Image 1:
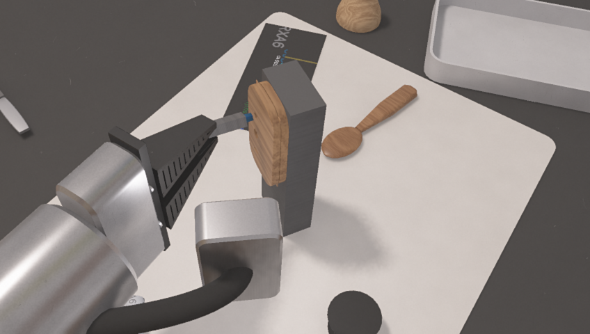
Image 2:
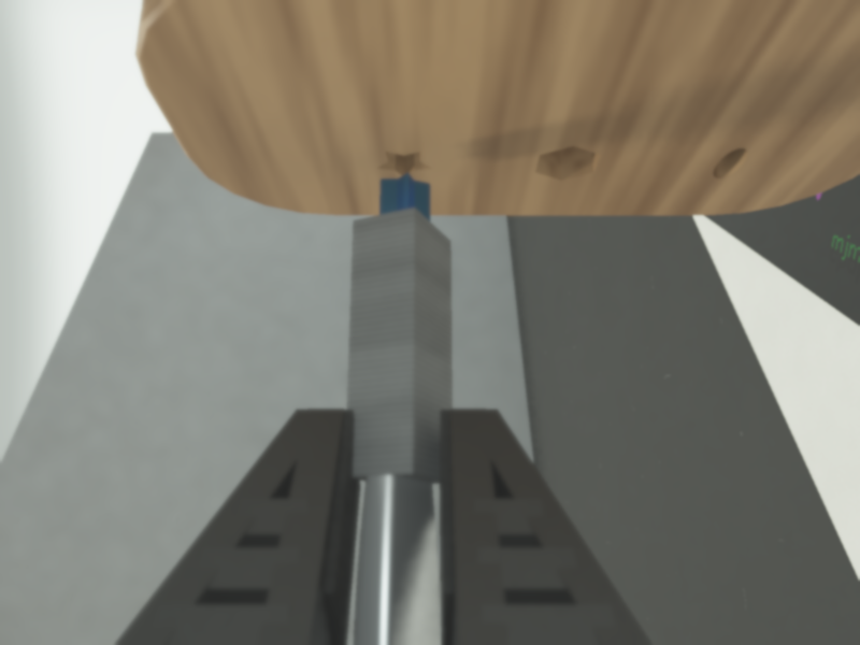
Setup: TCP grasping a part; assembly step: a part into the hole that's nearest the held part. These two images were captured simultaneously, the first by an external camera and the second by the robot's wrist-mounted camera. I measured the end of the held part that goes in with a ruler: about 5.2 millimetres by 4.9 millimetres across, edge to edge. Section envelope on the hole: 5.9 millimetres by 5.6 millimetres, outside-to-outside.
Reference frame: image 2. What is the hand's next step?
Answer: Twist the part 25.0° clockwise, as seen from its tail end. Then slide it straight in.

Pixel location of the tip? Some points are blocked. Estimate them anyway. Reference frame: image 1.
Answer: (252, 116)

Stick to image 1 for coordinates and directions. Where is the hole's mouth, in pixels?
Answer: (255, 115)

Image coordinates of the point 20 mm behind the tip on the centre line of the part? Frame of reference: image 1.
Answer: (221, 126)

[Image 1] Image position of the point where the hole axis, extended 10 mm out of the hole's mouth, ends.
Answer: (240, 120)

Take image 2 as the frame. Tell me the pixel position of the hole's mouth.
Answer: (404, 163)

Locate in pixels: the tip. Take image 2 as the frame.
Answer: (404, 184)

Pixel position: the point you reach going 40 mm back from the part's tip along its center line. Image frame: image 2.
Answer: (399, 598)

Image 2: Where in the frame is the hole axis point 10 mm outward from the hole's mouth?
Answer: (403, 253)

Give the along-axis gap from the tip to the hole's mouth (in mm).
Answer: 2.4 mm

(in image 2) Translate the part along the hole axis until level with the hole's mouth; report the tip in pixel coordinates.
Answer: (404, 163)

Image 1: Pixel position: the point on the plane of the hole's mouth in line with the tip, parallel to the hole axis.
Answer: (255, 115)
